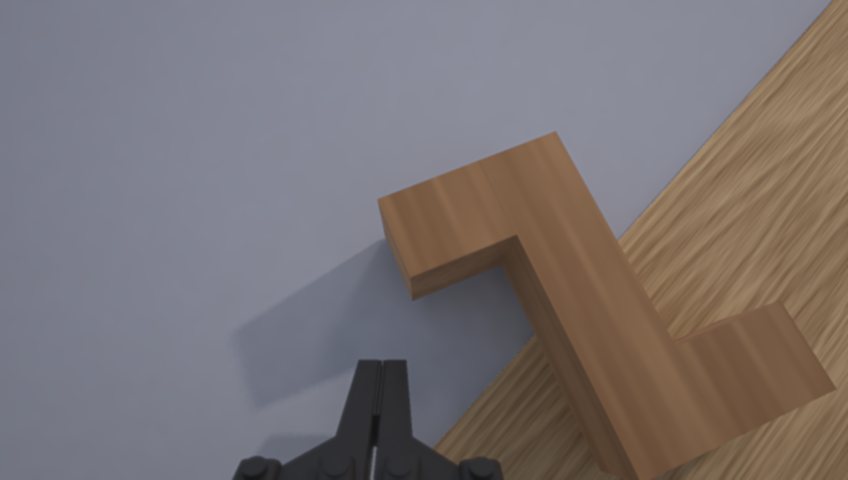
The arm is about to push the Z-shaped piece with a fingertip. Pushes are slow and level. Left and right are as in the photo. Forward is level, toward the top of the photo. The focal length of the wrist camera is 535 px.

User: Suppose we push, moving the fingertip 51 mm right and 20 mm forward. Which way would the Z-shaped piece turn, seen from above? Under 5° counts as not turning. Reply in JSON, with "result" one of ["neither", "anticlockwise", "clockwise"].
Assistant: {"result": "neither"}

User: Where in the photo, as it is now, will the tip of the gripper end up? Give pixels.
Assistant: [581, 297]

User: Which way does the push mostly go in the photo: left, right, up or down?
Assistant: right

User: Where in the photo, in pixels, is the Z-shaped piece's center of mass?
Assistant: [578, 300]
